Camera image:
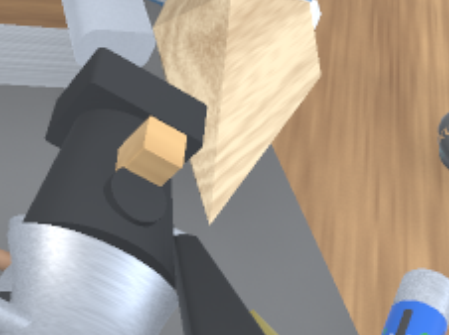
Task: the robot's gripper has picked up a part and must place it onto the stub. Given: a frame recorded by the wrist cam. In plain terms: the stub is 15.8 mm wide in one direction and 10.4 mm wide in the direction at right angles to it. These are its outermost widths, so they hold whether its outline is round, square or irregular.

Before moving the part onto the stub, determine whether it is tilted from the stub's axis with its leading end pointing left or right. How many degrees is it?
18.5 deg right

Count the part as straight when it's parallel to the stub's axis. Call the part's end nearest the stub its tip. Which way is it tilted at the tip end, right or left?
right

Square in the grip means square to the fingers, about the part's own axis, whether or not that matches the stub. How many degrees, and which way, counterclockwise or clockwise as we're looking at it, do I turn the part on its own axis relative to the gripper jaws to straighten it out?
30.7 degrees counterclockwise

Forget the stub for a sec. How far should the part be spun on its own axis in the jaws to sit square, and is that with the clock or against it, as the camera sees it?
30.7 degrees against the clock

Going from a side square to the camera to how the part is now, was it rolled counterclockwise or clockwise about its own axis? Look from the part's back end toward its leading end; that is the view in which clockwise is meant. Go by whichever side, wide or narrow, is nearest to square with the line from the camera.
clockwise

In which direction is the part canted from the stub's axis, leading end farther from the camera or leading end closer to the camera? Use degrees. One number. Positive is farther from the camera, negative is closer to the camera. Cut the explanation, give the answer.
11.0

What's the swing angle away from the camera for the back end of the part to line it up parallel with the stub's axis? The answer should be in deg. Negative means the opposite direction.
11.0

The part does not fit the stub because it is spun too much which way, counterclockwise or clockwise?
clockwise

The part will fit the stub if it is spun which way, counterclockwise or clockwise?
counterclockwise
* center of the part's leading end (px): [130, 104]
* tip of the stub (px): [115, 50]
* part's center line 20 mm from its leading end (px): [113, 182]
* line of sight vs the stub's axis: 47.0 deg
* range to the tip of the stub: 15.6 cm
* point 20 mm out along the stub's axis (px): [136, 126]
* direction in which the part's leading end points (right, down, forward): [0.22, -0.72, 0.66]
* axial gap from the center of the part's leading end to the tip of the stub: 14 mm
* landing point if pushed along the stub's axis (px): [115, 50]
